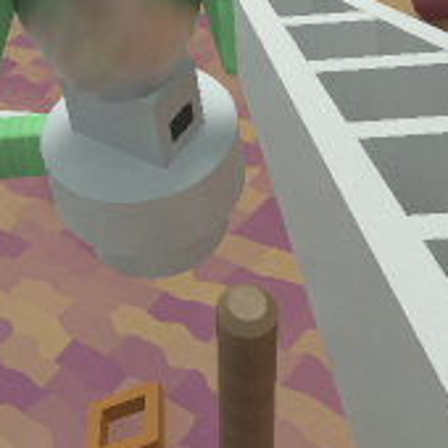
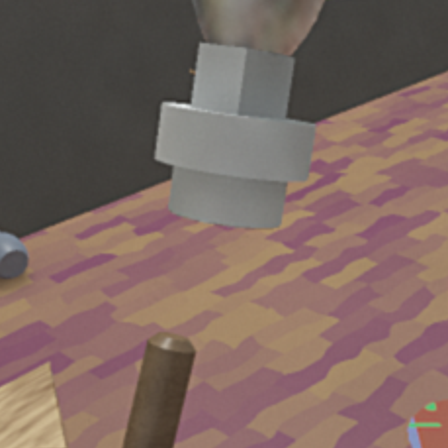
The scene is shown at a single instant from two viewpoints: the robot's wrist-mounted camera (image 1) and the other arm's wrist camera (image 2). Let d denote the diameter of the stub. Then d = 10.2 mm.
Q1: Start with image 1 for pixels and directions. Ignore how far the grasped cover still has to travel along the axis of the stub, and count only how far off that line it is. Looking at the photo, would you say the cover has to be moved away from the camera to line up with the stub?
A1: Yes
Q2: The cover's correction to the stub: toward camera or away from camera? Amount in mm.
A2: Away from camera, 3.9 mm.
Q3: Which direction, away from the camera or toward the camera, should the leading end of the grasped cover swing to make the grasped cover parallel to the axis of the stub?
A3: away
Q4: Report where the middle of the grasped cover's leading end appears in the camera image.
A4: [158, 222]
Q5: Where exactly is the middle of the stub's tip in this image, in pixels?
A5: [247, 303]
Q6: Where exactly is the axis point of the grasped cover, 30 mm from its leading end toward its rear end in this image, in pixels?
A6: [125, 68]
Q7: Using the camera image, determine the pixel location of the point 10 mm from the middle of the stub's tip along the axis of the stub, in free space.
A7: [247, 265]
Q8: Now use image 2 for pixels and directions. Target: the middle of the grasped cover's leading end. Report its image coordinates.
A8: [224, 217]
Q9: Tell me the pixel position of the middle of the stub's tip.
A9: [174, 336]
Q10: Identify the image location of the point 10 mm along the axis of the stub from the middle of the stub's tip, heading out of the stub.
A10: [185, 288]
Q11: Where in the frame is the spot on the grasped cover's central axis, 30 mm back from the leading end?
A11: [248, 53]
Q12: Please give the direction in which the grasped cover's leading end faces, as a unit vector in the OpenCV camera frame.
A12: [-0.14, 0.98, 0.15]
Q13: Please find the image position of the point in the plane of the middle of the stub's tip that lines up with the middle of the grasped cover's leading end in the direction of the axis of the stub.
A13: [191, 353]
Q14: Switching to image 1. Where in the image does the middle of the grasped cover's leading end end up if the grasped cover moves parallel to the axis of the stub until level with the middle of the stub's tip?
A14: [164, 324]
